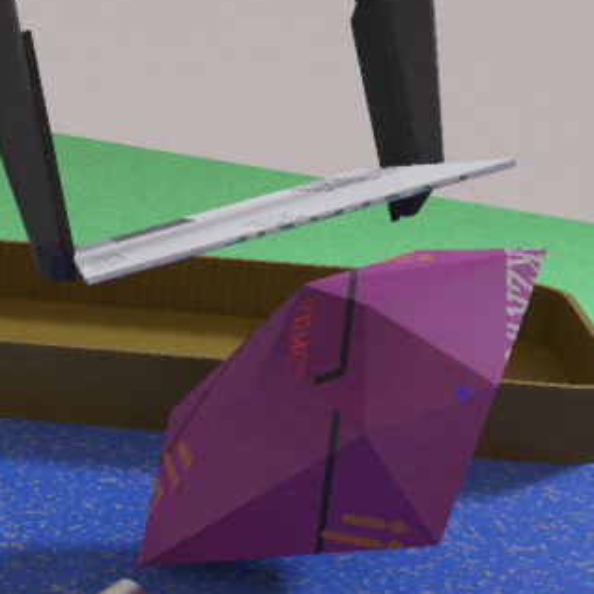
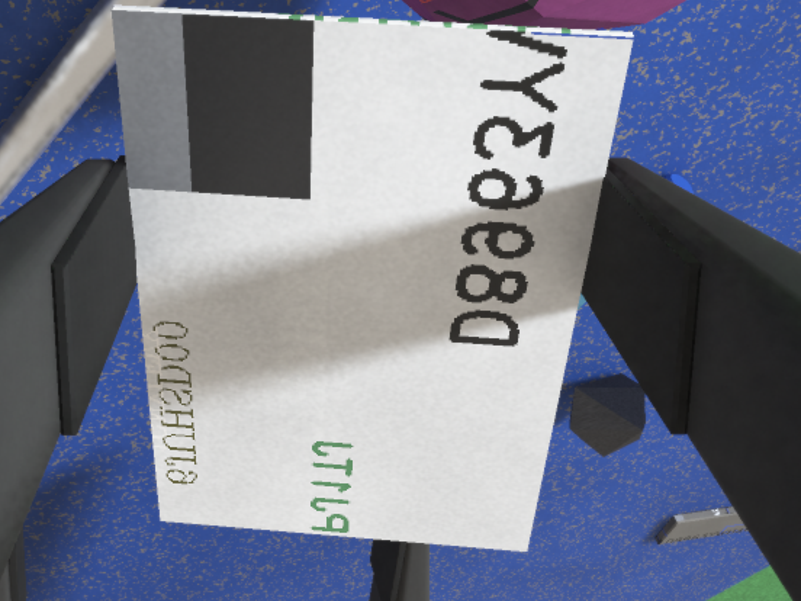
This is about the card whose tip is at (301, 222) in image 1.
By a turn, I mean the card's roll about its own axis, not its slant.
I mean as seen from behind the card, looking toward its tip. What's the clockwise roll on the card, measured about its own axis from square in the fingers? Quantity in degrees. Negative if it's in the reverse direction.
5
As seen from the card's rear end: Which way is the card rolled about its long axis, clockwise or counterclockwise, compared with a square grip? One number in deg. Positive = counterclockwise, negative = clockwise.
-5
